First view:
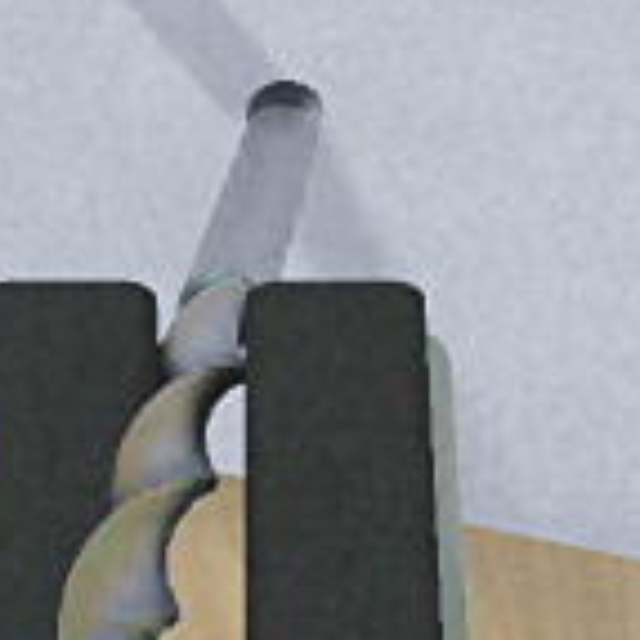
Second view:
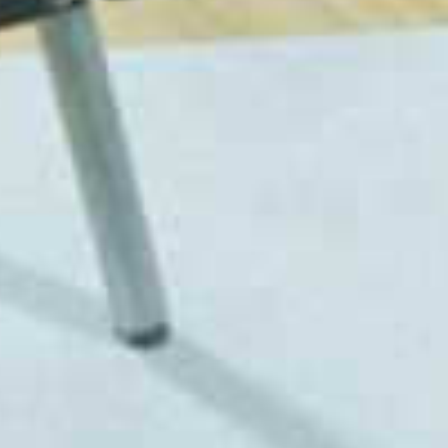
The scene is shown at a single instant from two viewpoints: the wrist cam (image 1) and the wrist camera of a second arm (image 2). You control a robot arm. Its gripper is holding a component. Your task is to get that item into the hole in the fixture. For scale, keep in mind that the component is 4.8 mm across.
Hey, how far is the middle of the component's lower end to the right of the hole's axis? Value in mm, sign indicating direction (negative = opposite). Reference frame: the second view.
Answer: 0.1
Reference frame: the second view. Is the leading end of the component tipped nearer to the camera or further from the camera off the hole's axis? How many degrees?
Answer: nearer, 15°
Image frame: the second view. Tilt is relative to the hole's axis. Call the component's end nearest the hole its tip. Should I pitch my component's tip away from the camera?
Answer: Yes.
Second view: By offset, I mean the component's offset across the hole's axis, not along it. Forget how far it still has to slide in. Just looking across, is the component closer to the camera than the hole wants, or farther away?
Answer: closer
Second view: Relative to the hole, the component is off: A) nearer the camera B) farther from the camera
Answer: A
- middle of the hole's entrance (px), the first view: (285, 113)
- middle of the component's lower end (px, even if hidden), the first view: (281, 138)
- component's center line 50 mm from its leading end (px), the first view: (161, 492)
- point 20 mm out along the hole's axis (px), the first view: (289, 325)
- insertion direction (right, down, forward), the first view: [0.00, -0.73, 0.69]
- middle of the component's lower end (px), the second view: (144, 321)
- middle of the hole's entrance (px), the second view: (142, 329)
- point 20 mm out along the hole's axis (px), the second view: (148, 145)
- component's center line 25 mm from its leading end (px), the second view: (72, 48)
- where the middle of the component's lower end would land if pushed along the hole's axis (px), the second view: (143, 336)
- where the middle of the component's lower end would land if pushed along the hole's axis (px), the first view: (281, 122)
